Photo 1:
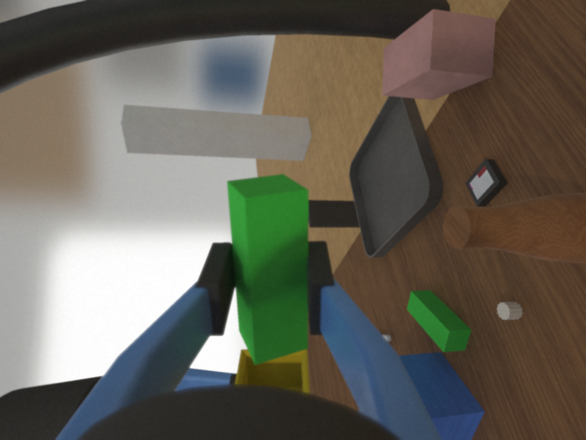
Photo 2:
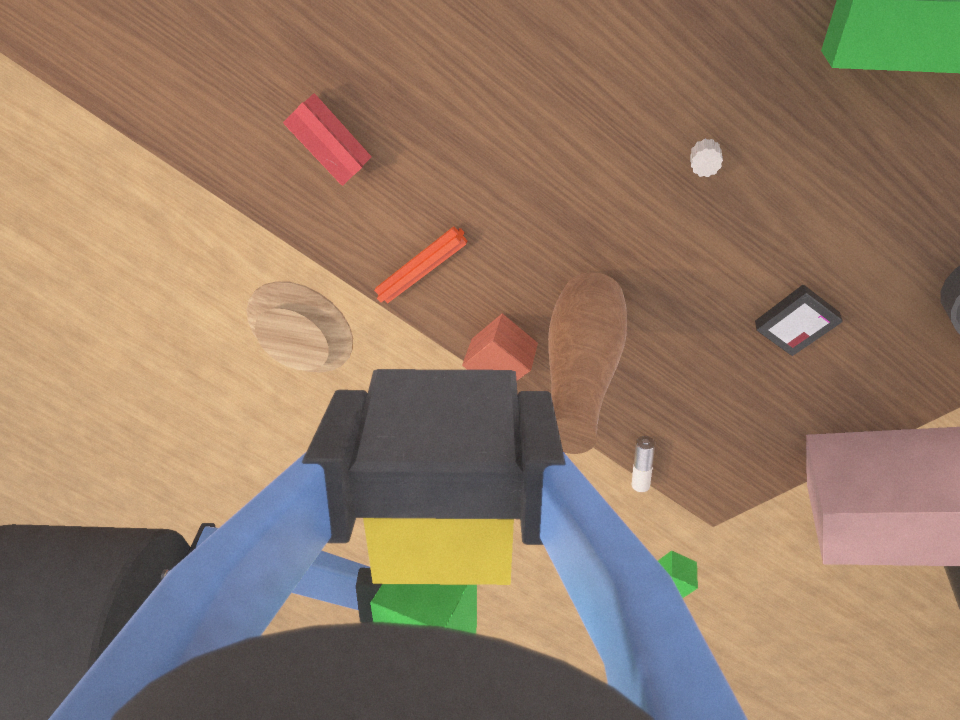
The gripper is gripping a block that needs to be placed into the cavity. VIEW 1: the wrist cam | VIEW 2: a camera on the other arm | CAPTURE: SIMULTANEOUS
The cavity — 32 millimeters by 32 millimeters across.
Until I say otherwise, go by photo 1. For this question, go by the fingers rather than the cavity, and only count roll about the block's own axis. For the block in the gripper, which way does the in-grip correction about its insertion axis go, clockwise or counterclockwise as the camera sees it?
clockwise

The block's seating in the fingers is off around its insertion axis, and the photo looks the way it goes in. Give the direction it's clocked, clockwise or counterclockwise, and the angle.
counterclockwise, 23°

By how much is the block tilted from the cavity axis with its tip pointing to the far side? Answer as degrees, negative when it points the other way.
0

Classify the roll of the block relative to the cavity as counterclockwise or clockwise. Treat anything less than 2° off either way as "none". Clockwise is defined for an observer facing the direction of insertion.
counterclockwise

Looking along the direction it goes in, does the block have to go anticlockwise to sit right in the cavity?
No

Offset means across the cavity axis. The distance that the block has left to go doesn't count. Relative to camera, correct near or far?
Far

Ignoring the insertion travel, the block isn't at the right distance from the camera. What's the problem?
It's too close to the camera.

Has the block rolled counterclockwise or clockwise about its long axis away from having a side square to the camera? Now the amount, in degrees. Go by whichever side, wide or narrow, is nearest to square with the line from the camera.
counterclockwise, 19°
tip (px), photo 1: (272, 340)
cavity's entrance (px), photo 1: (272, 373)
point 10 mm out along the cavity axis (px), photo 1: (272, 358)
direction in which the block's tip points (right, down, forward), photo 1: [0.01, 0.92, 0.38]
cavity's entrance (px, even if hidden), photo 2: (445, 530)
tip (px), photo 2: (425, 584)
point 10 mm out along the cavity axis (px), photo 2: (446, 551)
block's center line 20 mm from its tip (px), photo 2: (427, 619)
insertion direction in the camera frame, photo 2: [0.00, -0.82, -0.57]
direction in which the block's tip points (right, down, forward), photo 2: [0.00, -0.82, -0.57]
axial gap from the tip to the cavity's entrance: 28.2 mm
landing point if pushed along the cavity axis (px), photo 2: (420, 527)
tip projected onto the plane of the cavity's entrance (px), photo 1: (273, 384)
